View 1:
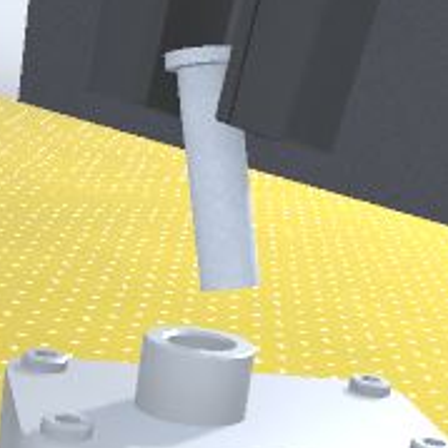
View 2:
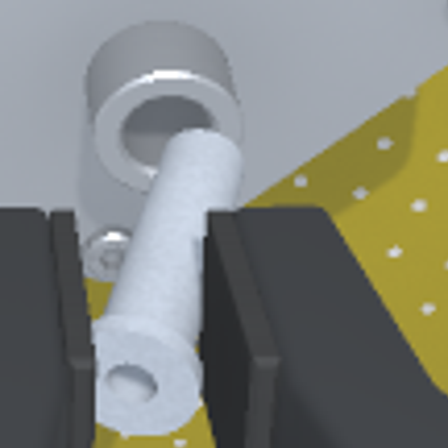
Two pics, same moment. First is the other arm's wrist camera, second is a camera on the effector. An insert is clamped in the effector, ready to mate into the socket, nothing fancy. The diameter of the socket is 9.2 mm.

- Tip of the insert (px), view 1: [230, 288]
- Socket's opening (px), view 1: [199, 340]
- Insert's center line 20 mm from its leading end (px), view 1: [214, 142]
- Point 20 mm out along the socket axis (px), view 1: [220, 197]
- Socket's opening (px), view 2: [168, 136]
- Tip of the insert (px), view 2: [202, 164]
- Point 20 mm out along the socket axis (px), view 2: [192, 266]
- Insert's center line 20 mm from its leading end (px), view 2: [161, 290]
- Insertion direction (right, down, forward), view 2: [0.01, -0.54, 0.84]
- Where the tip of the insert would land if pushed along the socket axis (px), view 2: [192, 118]
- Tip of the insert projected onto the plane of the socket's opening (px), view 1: [222, 342]

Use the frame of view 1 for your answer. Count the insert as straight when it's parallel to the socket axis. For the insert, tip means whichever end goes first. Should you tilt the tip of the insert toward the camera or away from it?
away

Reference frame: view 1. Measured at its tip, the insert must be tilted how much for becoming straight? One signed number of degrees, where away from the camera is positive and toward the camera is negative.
+11.1°

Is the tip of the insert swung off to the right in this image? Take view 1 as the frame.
Yes.

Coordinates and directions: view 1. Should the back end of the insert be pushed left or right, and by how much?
Right, 14.2°

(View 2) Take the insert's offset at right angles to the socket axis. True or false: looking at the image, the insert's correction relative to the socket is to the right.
False

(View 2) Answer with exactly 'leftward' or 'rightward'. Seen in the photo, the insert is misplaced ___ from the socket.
rightward
